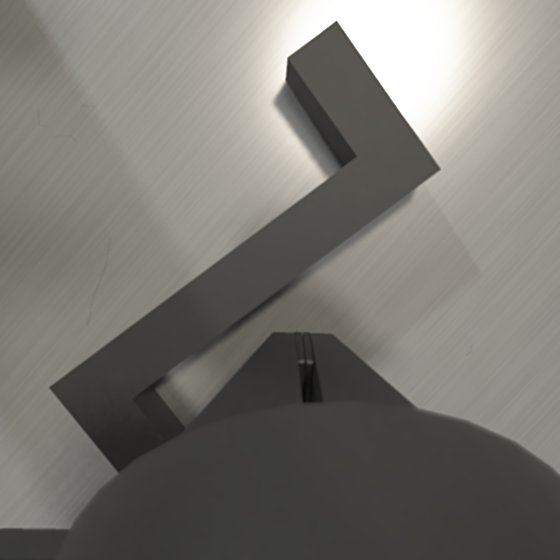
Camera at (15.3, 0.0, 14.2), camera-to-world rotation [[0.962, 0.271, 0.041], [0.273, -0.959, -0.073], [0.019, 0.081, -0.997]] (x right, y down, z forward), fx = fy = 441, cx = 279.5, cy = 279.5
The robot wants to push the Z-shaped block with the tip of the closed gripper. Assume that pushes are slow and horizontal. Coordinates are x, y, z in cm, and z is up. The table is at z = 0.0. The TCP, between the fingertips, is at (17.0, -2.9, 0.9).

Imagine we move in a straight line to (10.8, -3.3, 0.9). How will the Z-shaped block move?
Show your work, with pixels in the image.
The push goes from (300, 352) to (101, 311).
In the image, it goes mostly left.
The center of mass is at (244, 277).
The push's line passes below the center of mass.
Pushing left, below the center of mass, turns it clockwise.
Answer: It slides, and turns clockwise by about 20° (seen from above).
